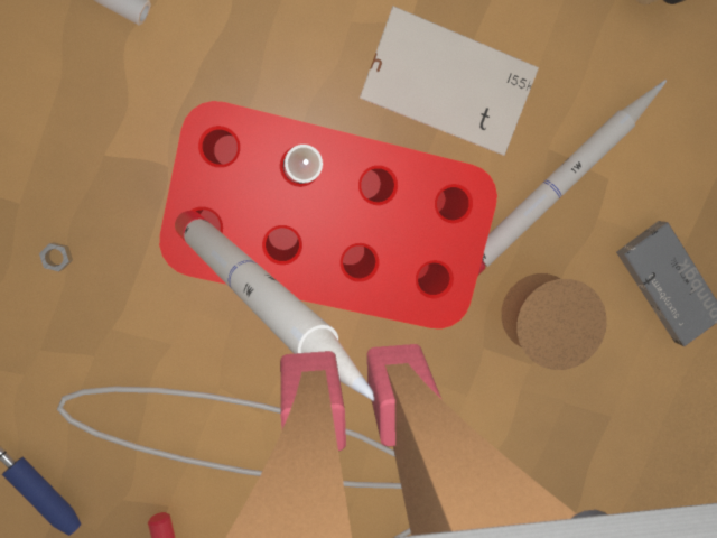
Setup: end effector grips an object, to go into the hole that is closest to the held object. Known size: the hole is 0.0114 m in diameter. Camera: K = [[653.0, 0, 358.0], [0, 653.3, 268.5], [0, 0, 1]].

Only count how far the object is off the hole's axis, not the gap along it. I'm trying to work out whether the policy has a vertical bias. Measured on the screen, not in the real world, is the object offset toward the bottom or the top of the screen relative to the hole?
Top
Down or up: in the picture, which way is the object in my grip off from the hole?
up
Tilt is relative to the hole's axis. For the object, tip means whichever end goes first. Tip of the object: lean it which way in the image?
Right
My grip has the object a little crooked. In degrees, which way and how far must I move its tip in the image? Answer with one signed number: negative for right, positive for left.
-24°
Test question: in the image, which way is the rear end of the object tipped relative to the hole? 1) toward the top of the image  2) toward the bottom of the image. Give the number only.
2
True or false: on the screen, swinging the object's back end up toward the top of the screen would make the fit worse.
False
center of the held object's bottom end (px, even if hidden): [188, 223]
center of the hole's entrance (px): [202, 227]
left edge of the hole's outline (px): [185, 227]
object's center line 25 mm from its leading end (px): [213, 247]
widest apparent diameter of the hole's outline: 35 px
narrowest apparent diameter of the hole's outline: 34 px
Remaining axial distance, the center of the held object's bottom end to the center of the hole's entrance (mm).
Unclear from nearly end-on: probably 0 to 13 mm. A look from the side would help.
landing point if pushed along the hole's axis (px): [192, 221]
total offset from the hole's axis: 3.7 mm
